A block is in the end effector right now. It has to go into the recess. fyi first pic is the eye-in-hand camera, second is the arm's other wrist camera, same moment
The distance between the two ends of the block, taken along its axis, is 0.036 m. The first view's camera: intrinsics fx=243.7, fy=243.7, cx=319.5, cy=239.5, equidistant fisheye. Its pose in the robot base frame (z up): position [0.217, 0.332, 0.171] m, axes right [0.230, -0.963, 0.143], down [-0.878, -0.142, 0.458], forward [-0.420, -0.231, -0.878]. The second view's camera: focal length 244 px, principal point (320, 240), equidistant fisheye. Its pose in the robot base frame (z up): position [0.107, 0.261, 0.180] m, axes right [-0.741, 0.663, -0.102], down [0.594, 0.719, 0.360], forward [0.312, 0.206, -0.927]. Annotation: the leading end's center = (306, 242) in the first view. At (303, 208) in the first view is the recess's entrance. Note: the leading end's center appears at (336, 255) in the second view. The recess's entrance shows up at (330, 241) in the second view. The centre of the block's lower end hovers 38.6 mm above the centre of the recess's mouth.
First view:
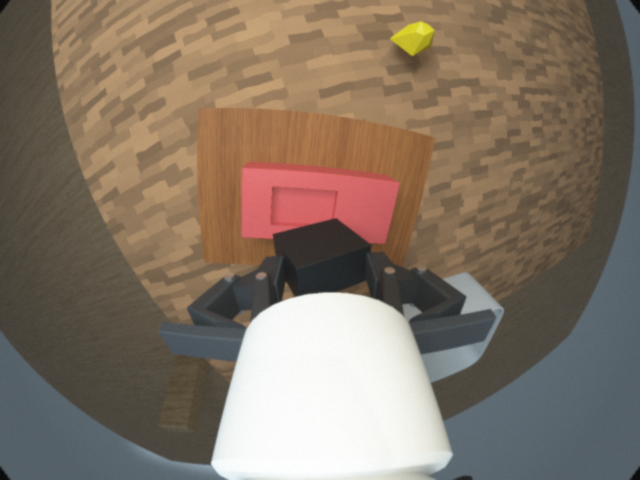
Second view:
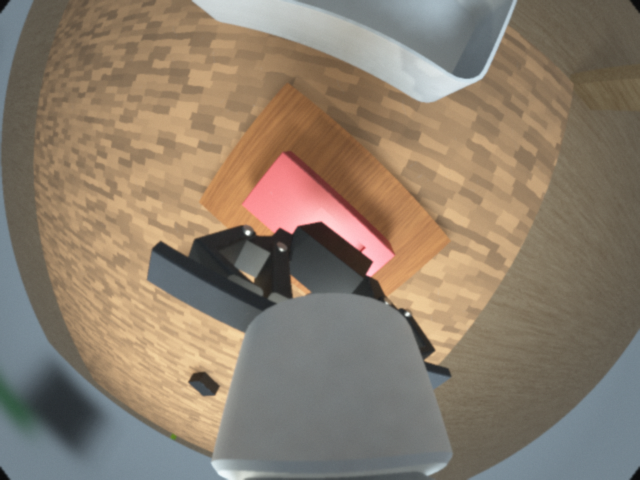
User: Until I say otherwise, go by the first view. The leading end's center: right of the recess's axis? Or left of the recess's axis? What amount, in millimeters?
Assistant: left, 3 mm
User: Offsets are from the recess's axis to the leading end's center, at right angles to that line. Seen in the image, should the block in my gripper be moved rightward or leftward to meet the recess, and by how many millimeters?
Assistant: Rightward, 3 mm
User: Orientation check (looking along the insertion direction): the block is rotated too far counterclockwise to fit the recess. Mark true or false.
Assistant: True
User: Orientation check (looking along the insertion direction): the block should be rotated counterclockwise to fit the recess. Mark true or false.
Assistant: False
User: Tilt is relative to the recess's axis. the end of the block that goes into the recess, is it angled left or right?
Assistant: left
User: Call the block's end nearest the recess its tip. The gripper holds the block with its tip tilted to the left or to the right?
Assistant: The tip is tilted to the left.
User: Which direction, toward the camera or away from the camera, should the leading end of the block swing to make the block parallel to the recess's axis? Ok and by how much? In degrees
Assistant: away, 5.6 deg
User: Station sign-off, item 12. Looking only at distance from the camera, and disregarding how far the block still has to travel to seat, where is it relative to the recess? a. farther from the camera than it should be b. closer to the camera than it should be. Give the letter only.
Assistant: a
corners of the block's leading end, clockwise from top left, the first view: (272, 233), (336, 217), (335, 249), (277, 267)
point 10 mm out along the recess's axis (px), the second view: (330, 245)
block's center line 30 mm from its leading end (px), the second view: (320, 266)
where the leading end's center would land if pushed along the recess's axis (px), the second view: (338, 234)
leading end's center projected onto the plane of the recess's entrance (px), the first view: (301, 218)
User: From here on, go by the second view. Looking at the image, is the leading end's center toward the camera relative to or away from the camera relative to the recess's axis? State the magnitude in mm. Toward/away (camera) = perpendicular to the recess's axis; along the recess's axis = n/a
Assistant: toward, 6 mm
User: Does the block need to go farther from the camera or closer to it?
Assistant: Farther from the camera, by 6 mm.
